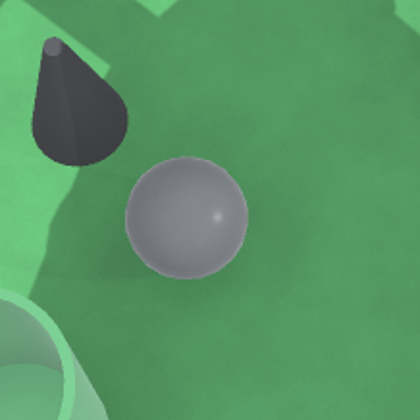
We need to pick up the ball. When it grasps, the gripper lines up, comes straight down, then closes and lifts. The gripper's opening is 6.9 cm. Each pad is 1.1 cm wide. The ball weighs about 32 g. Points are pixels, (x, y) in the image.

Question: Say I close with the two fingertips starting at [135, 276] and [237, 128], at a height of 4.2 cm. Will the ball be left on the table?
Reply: Yes.
